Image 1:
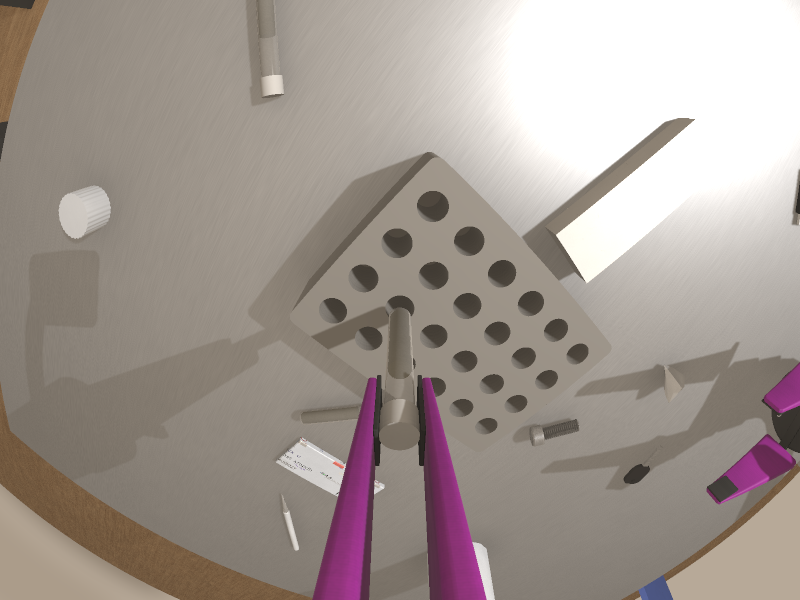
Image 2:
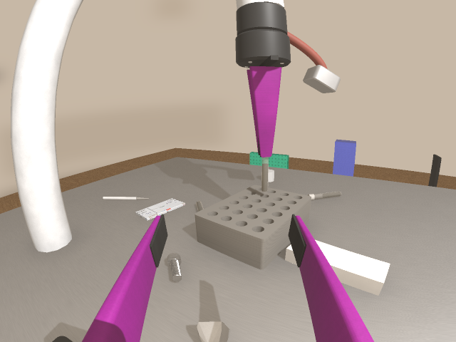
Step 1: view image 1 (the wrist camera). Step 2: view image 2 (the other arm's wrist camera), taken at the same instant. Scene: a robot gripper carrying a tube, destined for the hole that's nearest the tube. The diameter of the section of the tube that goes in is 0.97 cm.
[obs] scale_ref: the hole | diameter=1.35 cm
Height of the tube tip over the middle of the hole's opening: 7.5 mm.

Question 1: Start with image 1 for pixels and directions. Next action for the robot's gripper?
It's lined up and straight, so slide it straight in.
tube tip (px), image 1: (399, 316)
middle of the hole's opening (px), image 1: (399, 308)
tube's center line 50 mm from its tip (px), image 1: (399, 386)
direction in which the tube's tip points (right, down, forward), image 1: [0.00, -0.43, 0.90]
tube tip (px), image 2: (264, 191)
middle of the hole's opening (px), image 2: (264, 196)
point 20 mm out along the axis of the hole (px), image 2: (264, 183)
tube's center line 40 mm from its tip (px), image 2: (265, 164)
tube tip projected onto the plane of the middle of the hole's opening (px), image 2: (264, 196)
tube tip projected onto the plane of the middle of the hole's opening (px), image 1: (399, 308)
